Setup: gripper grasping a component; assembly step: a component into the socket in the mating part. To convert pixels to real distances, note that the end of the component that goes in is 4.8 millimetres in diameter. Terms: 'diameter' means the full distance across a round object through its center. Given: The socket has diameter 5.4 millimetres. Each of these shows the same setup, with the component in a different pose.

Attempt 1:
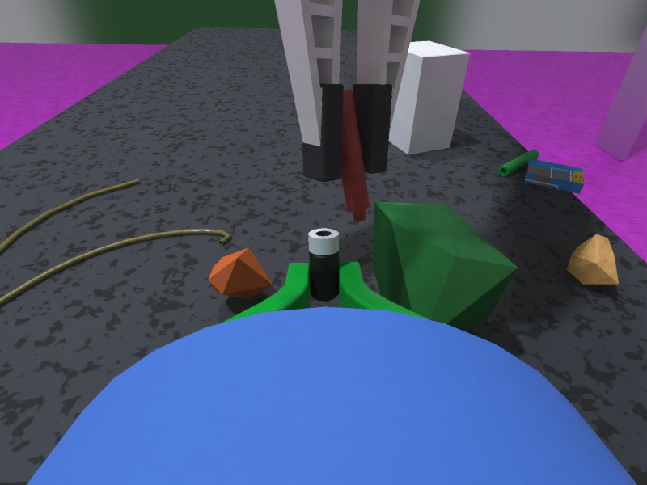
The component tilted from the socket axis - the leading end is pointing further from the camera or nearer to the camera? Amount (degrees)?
8° further
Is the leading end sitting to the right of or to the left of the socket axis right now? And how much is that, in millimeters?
13.0 mm right
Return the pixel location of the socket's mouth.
(323,233)
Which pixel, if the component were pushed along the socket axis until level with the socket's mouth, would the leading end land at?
(360,223)

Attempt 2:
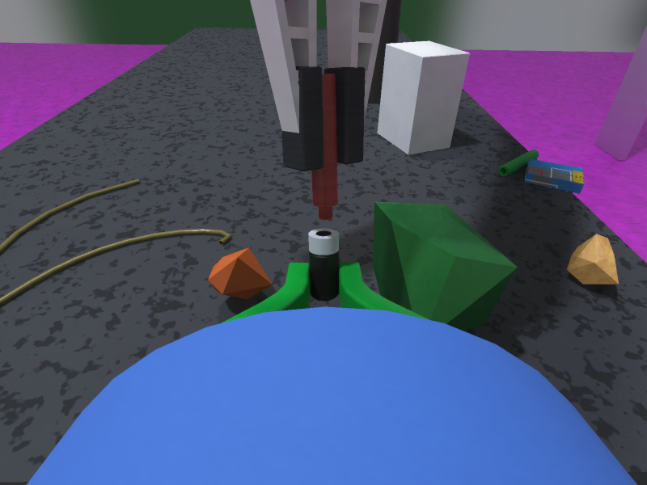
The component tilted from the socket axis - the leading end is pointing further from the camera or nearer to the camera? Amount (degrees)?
1° nearer
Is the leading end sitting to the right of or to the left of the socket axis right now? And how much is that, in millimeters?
0.9 mm right
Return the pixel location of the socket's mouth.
(323,233)
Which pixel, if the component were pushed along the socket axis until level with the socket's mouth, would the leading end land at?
(326,234)

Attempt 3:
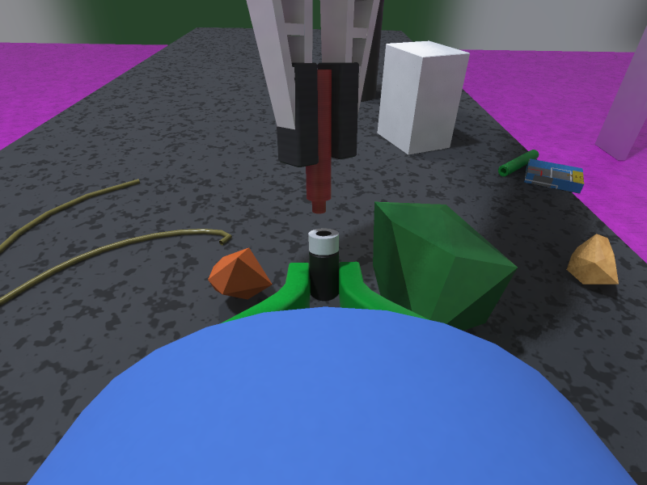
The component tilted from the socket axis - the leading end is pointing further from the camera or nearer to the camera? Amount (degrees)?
3° further
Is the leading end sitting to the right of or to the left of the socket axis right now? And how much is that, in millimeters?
1.4 mm left
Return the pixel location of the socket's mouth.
(323,233)
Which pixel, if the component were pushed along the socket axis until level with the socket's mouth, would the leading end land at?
(319,231)

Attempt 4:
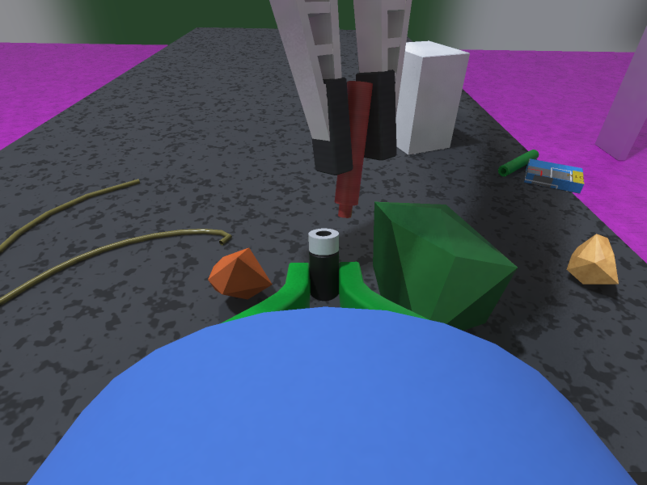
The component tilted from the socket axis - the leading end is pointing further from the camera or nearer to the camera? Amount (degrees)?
5° nearer
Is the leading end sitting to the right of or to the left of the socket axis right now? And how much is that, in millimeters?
7.4 mm right
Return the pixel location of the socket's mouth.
(323,233)
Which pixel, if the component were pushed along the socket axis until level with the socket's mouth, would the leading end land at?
(344,227)

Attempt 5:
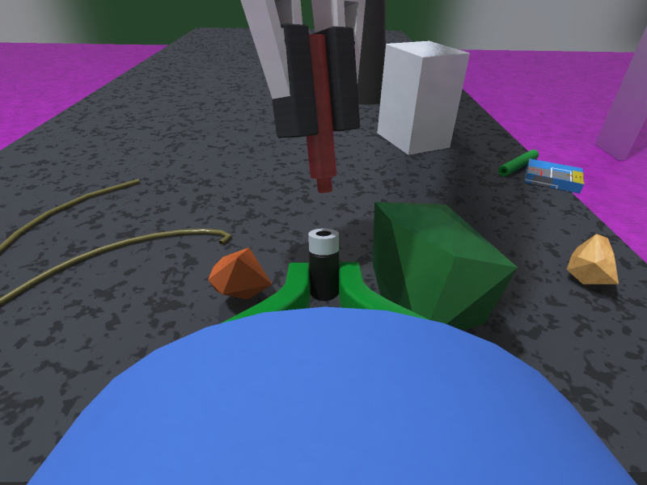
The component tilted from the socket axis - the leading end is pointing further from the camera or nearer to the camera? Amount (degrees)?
3° nearer
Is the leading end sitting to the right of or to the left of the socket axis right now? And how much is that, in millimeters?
0.8 mm right
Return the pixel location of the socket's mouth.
(323,233)
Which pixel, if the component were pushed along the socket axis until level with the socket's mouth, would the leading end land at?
(325,238)

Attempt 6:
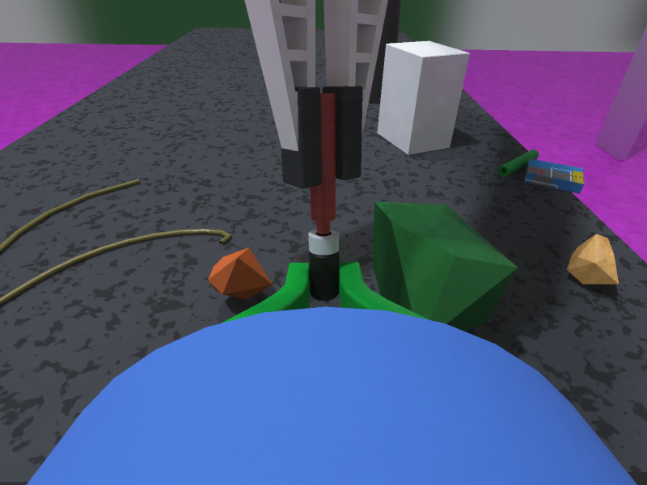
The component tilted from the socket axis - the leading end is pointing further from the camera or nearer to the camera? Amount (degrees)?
0°
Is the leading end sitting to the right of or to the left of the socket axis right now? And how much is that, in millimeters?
0.0 mm
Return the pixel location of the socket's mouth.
(323,233)
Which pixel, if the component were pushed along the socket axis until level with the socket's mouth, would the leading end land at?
(323,233)

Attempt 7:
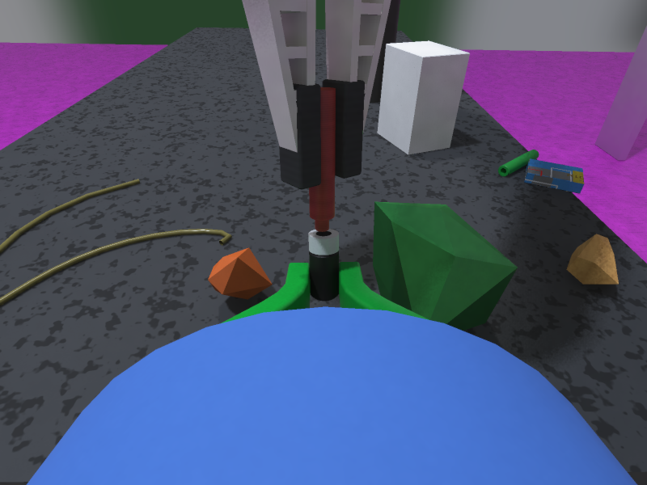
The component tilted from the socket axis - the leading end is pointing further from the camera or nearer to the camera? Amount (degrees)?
6° further
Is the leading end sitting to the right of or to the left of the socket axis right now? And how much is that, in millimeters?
0.4 mm left
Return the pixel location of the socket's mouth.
(323,233)
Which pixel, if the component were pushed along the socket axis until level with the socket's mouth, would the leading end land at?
(322,235)

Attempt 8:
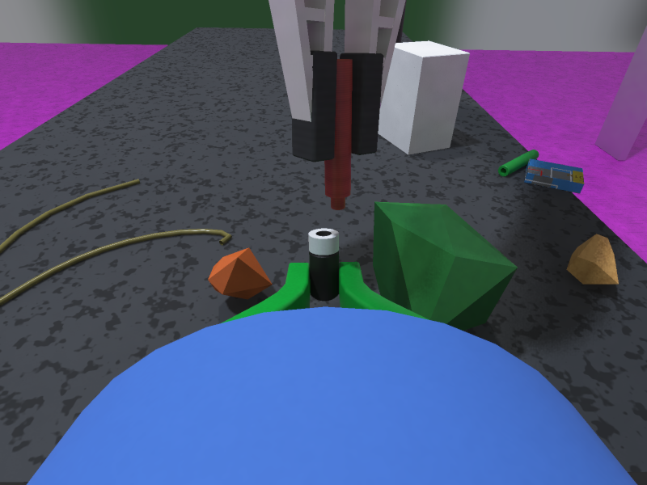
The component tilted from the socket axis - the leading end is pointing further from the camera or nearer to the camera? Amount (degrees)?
7° further
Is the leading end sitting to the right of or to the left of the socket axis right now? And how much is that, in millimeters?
4.9 mm right
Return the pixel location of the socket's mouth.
(323,233)
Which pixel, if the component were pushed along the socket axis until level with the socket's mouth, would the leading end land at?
(338,234)
